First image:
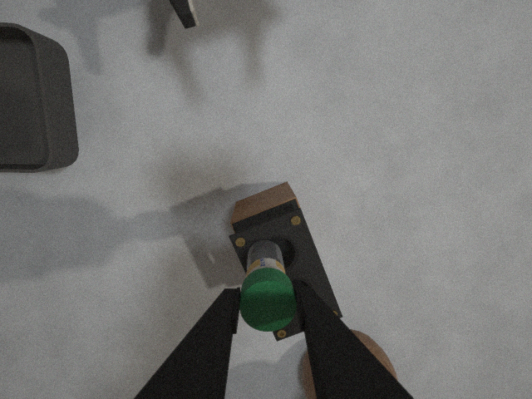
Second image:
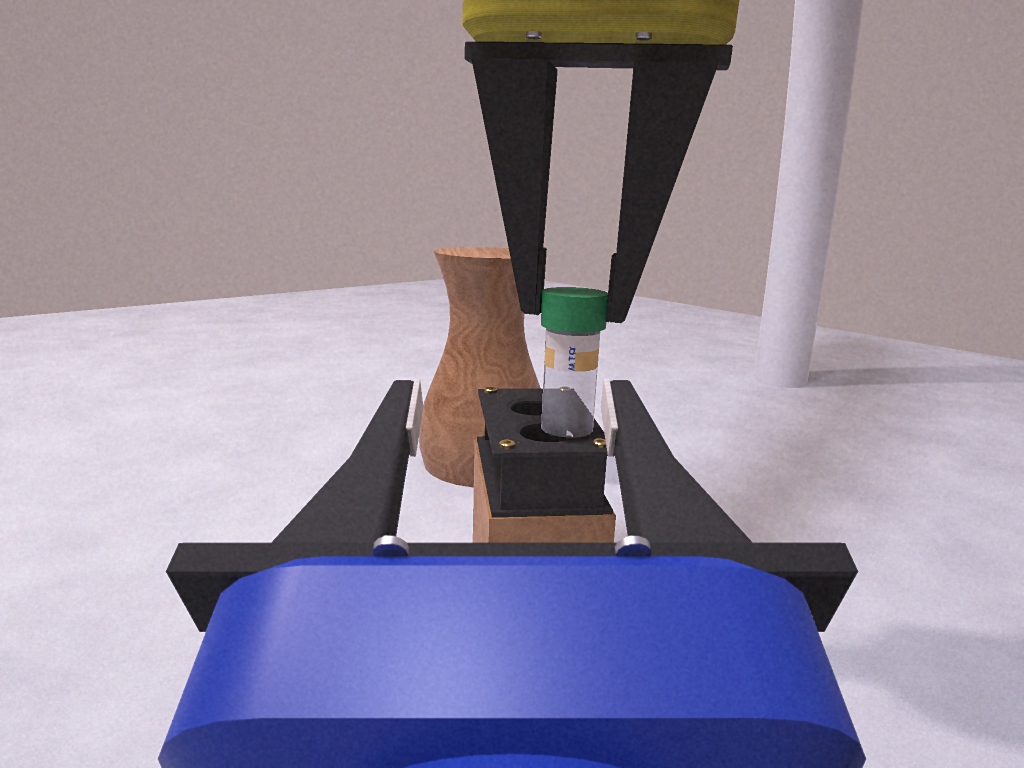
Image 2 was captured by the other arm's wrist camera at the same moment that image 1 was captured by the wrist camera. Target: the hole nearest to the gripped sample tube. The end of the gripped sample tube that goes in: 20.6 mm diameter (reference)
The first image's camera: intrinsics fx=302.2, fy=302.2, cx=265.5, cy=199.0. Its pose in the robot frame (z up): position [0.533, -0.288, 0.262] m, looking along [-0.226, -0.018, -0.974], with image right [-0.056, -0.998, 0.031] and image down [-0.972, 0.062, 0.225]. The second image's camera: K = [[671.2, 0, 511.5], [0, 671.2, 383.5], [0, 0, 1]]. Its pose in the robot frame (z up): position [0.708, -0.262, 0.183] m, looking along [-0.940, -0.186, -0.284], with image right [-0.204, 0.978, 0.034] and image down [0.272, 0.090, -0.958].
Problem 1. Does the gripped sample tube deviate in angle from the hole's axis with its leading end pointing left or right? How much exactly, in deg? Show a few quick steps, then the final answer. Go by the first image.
Leading end at [264, 255]
50 mm back along its center line: [267, 300]
If it were straight, that would be at [267, 300]
The difference has a component of 0.0 px left
At about 2.22 px/mm, that's 0.0 / 2.22 = 0.0 mm
Its tail end leans asin(0.0 / 50) = 0° that way
Answer: 0°

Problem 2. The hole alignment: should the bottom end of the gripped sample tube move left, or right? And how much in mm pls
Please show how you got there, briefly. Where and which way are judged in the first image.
Leading end at [264, 255], hole at [277, 254]
Gap along the axis ≈ 1.1 mm
Pushed straight in, it lands at [264, 254]
Its miss has a component of 13.2 px left
Scale that way ≈ 1.63 px/mm
Offset = 13.2 / 1.63 = 8.1 mm
Answer: right, 8.1 mm

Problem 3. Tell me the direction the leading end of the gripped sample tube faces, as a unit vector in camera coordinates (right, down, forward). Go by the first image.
[-0.03, -0.22, 0.97]

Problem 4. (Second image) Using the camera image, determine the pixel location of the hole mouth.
[546, 430]

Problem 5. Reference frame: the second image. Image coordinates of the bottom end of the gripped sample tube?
[566, 430]

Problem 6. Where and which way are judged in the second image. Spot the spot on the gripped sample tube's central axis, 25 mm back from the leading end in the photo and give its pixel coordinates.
[570, 369]

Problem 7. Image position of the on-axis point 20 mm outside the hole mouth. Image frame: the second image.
[549, 382]

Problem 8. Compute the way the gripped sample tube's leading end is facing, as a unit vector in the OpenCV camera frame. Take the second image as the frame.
[-0.03, 0.96, 0.28]

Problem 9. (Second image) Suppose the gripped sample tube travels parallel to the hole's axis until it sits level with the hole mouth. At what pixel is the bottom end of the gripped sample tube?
[566, 432]
